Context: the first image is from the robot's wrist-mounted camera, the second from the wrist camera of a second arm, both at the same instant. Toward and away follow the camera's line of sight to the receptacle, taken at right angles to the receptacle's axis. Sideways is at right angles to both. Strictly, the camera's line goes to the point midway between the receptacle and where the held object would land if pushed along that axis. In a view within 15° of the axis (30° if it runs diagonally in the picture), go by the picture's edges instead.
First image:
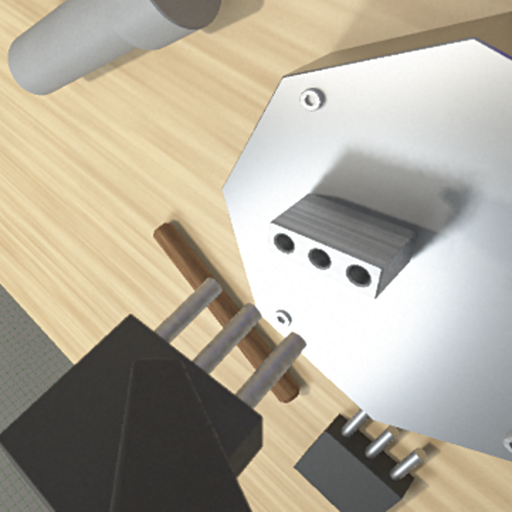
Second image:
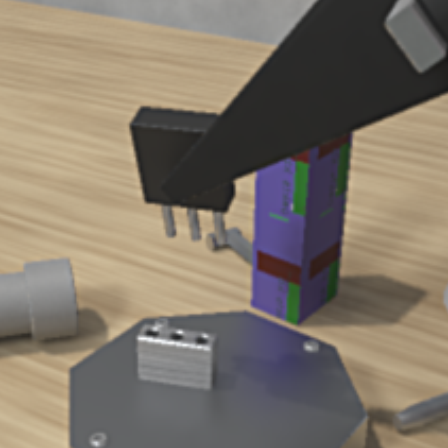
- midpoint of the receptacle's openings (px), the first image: (319, 259)
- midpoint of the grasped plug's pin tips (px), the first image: (254, 310)
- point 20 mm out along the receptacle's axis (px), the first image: (265, 307)
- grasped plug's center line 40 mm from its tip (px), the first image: (70, 504)
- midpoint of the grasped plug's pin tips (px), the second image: (196, 238)
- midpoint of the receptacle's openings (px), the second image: (177, 335)
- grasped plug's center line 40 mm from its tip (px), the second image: (179, 126)
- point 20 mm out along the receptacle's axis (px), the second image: (176, 280)
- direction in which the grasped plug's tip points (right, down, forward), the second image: [0.08, 0.72, 0.69]
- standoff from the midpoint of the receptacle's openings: 31 mm
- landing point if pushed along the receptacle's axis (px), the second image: (196, 322)
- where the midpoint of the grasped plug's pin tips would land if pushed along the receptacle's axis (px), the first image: (344, 231)

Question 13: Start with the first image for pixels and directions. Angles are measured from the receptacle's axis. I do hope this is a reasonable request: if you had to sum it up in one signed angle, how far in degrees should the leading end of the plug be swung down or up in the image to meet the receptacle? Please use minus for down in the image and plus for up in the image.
-4°

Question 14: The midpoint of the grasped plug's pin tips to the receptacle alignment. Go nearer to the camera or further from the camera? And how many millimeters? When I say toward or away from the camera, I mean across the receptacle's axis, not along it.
further, 9 mm

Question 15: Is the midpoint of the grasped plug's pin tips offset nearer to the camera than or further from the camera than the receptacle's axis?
nearer

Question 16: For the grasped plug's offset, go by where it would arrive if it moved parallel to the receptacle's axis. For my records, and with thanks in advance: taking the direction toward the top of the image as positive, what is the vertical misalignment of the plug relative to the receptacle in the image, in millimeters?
+1 mm

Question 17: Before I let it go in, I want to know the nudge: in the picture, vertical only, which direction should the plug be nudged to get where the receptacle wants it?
Down

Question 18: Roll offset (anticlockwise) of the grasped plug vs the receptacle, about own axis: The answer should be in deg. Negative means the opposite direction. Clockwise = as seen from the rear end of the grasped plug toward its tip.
-4

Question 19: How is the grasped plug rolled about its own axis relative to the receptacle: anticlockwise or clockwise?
clockwise

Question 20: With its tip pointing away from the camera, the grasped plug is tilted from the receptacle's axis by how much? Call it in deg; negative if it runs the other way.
-14
